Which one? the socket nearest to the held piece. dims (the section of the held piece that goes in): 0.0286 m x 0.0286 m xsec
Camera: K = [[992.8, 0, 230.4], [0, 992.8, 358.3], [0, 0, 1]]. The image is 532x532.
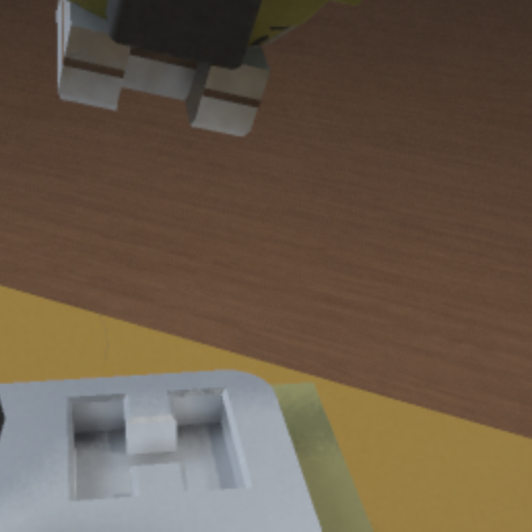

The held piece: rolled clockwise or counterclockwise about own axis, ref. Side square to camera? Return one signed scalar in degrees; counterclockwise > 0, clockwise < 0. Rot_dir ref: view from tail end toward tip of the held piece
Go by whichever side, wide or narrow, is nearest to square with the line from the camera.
10
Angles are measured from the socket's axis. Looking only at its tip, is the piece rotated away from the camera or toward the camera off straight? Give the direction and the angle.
Away from the camera, 8°
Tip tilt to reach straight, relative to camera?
8° toward the camera.
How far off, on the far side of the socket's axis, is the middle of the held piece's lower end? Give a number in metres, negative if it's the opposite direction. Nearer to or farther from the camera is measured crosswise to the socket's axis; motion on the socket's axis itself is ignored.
0.003
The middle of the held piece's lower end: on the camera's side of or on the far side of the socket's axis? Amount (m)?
far side, 0.003 m
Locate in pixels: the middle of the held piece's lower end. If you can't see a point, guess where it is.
(147, 77)
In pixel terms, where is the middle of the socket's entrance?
(154, 439)
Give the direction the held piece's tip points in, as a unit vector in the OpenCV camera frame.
[-0.29, 0.74, 0.60]
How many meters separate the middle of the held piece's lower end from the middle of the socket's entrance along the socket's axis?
0.068 m
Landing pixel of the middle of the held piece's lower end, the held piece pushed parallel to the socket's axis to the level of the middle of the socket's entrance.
(154, 428)
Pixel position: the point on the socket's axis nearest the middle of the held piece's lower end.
(146, 83)
